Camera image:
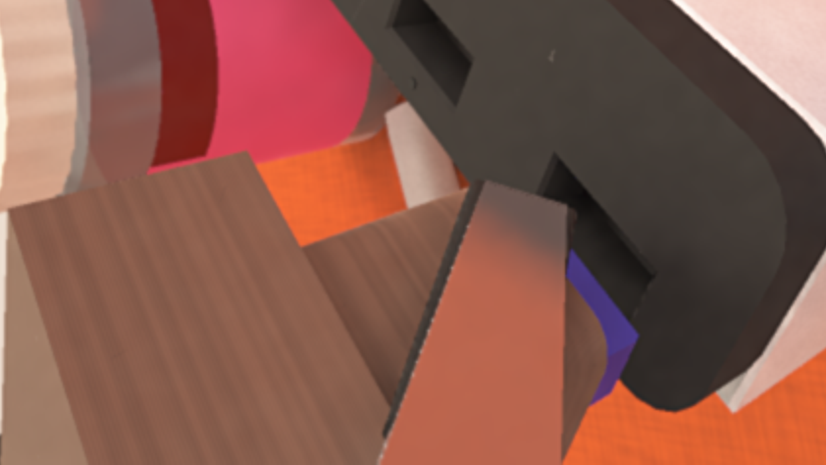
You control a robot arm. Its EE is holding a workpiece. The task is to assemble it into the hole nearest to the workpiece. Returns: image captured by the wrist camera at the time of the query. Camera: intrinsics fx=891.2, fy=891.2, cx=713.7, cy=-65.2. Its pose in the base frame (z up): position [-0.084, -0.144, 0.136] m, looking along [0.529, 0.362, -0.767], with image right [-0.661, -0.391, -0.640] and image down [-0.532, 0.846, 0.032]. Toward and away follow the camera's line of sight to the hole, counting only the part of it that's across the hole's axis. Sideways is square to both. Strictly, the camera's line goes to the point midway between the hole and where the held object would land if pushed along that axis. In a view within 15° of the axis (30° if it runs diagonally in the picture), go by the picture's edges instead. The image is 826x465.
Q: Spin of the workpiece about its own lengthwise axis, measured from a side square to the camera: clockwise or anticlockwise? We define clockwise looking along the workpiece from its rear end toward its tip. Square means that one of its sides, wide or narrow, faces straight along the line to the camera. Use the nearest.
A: Anticlockwise
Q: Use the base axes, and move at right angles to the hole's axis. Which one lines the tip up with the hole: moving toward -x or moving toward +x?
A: +x
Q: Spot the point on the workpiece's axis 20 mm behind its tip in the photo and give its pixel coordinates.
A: x=443, y=361
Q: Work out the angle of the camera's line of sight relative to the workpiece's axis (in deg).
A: 57
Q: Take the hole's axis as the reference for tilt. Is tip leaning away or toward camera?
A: toward
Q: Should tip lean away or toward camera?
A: away
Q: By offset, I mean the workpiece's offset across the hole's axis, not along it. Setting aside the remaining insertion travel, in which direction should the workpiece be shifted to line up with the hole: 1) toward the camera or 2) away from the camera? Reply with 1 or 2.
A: 2
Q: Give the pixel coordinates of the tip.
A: x=578, y=296
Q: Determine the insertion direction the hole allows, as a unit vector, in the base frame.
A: [0.00, 0.00, -1.00]
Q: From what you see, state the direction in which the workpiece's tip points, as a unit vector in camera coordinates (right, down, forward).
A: [0.68, -0.08, 0.73]
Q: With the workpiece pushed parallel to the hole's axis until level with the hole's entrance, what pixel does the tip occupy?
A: x=616, y=279
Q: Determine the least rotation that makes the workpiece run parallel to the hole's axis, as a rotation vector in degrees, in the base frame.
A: [4, -1, 0]
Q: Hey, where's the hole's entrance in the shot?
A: x=588, y=239
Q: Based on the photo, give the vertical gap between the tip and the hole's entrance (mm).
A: 7
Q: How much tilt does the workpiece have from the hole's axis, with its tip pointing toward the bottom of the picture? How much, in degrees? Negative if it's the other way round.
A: -1
